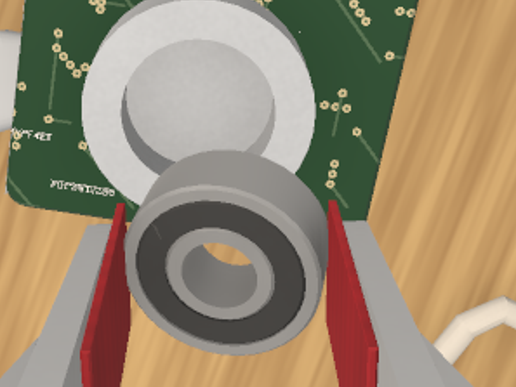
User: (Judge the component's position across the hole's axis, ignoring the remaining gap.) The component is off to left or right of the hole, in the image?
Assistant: Right
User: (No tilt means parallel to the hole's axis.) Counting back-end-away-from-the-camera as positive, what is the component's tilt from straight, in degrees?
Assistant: 8 degrees
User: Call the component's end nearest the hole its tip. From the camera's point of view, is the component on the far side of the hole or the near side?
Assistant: The far side
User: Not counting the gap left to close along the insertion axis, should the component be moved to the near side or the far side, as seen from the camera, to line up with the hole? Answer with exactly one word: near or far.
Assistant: near
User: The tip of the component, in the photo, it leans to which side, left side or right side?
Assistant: right
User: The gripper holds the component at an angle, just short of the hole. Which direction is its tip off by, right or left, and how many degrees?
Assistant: Right, 12 degrees
